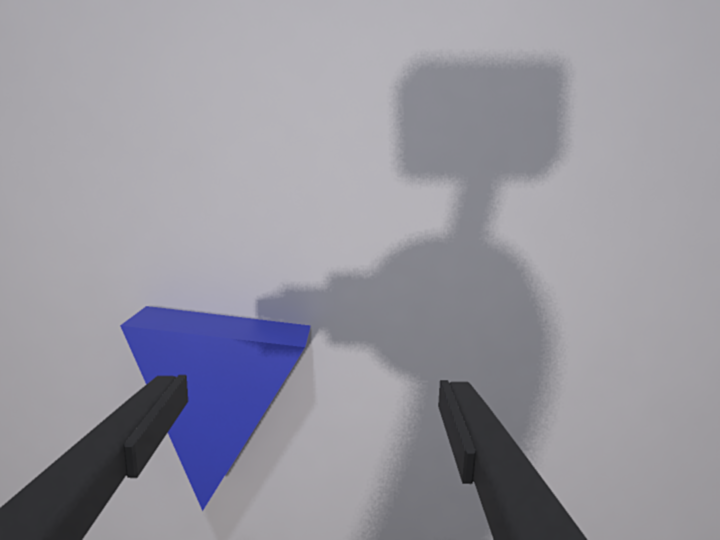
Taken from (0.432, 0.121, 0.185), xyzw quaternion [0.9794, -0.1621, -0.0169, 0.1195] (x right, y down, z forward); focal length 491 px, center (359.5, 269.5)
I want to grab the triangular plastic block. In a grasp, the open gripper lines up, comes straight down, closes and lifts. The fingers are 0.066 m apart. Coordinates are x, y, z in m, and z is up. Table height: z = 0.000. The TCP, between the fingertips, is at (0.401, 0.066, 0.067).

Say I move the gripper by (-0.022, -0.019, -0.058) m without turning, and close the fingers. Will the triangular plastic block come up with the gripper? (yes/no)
no

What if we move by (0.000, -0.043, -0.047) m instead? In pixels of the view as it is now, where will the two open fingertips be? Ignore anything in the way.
(276, 428) and (451, 431)

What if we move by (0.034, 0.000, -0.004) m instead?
(311, 343) and (558, 348)

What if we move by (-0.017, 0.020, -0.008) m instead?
(109, 329) and (352, 334)

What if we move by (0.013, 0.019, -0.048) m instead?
(248, 264) and (438, 268)
